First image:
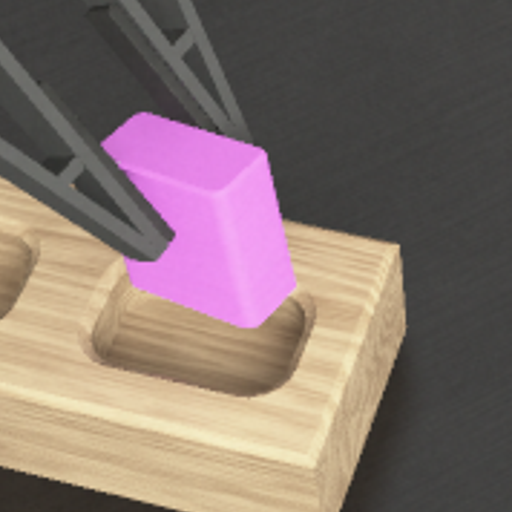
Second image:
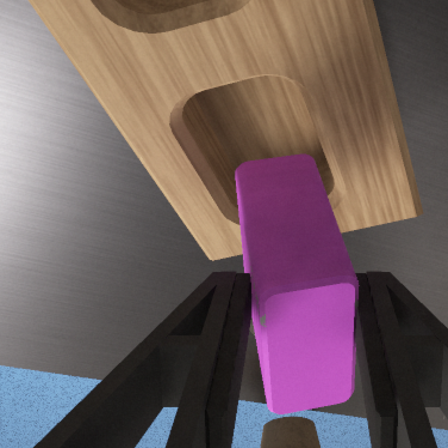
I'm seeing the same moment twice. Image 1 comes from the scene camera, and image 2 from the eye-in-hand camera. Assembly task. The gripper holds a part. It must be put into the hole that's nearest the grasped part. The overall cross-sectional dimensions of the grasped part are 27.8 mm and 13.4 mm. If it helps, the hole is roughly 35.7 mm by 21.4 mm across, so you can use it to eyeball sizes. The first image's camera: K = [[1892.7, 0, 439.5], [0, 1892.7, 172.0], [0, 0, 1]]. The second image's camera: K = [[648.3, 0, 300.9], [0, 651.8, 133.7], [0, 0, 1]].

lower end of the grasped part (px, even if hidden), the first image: [213, 285]
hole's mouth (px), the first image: [197, 321]
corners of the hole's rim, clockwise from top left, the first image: [124, 252], [314, 294], [273, 394], [77, 349]
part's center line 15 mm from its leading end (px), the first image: [195, 216]
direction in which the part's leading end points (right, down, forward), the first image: [0.13, 0.78, 0.61]
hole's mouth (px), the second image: [263, 160]
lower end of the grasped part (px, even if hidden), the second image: [277, 218]
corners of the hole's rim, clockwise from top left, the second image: [169, 107], [292, 75], [342, 205], [241, 227]
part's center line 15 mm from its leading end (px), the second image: [293, 281]
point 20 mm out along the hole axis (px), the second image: [266, 253]
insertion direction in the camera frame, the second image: [-0.06, -0.72, 0.70]
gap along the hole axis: 10.5 mm
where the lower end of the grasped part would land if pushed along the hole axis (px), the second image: [275, 173]
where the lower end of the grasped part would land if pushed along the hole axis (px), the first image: [221, 321]

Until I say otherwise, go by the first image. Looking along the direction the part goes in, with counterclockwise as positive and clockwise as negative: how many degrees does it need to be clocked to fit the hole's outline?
16°

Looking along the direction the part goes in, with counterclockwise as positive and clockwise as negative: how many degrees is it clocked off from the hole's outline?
-16°

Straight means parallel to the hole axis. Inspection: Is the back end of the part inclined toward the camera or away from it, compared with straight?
The back end is inclined 14° away from the camera.

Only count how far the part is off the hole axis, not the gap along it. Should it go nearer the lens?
No

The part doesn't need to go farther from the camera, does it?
Yes, it does.

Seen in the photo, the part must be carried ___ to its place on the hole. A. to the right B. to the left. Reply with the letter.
B

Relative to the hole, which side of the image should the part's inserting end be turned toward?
Left

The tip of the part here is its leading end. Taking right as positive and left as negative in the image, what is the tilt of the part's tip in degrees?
2°
